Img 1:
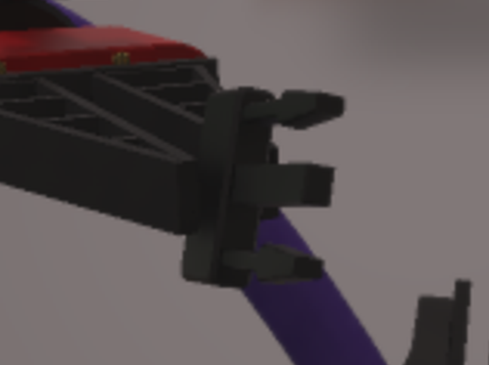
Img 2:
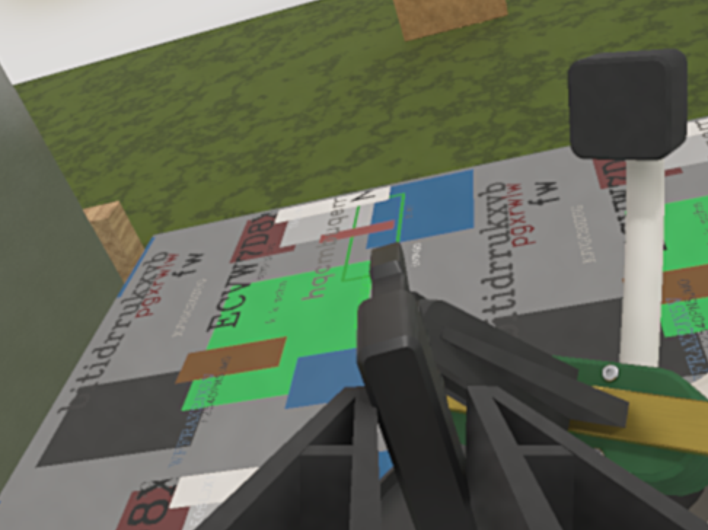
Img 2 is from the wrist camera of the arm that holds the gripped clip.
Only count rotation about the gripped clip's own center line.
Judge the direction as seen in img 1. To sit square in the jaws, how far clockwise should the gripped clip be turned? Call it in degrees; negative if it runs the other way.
-17
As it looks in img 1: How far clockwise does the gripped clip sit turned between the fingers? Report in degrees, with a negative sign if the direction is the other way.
17
